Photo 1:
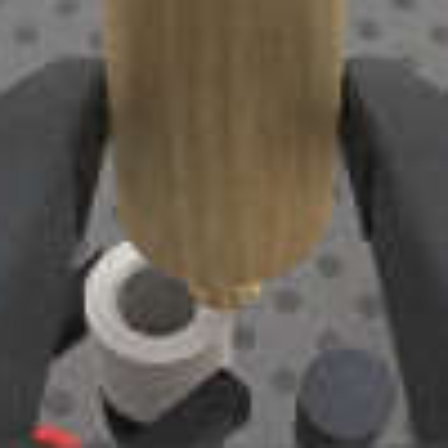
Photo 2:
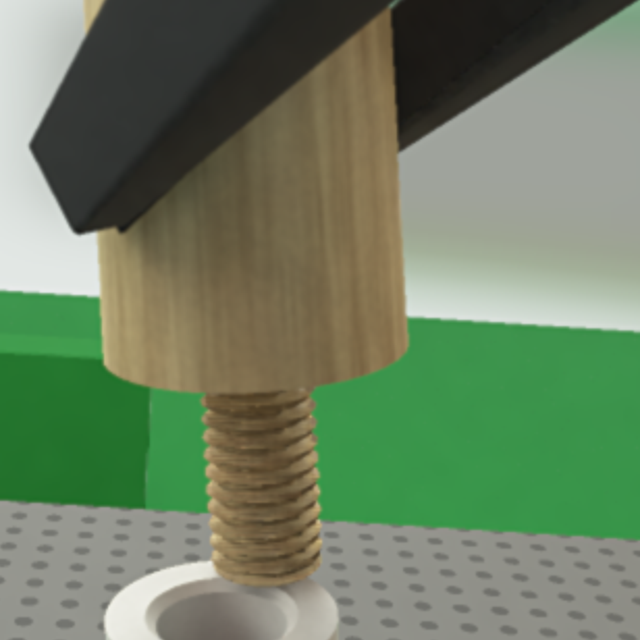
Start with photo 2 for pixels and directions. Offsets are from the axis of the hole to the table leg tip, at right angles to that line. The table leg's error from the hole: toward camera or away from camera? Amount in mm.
Away from camera, 8.1 mm.
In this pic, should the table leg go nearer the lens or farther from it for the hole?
Nearer
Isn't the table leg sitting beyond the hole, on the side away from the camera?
Yes
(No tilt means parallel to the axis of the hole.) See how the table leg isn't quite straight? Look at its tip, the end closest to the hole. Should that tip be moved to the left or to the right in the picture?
Left
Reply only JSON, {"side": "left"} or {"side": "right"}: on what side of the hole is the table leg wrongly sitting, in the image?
{"side": "right"}
